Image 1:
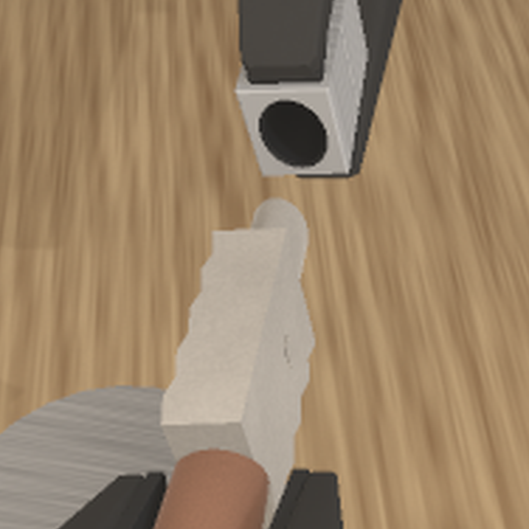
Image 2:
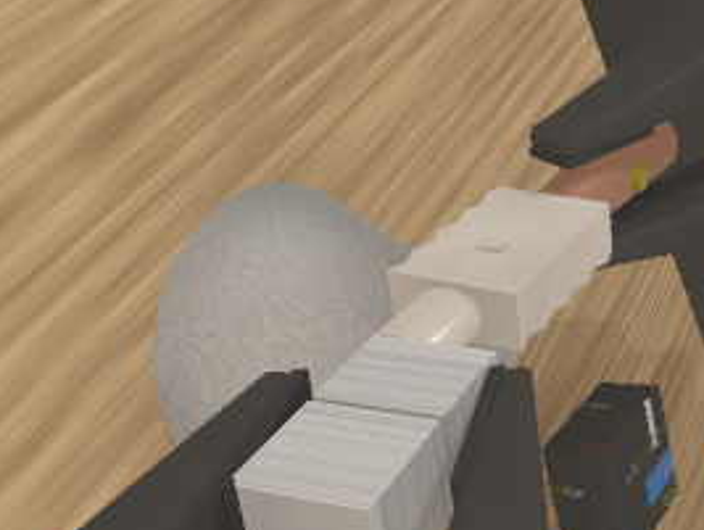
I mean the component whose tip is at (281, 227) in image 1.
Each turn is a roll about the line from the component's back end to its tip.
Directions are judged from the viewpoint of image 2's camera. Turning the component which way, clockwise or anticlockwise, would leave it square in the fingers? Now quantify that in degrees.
0°
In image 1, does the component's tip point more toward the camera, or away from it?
Away
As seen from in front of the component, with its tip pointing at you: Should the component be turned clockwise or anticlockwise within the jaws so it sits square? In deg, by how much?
0°
